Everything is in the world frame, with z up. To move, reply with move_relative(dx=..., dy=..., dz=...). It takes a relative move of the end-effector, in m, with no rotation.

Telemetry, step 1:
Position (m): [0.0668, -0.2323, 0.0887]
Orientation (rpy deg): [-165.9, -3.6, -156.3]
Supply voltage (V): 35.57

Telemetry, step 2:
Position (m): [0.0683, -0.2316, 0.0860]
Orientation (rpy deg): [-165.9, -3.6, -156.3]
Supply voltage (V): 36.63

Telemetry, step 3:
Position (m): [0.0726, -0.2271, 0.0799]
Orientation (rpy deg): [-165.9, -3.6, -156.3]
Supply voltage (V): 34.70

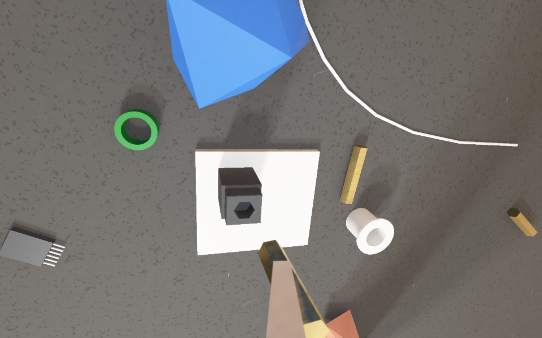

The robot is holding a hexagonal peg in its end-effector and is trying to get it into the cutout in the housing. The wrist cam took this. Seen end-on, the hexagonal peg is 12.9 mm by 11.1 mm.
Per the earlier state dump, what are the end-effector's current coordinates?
[0.0726, -0.2271, 0.0799]
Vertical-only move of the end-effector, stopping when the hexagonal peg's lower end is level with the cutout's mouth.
move_relative(dx=0.0000, dy=0.0000, dz=-0.0426)
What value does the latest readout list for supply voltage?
34.70 V
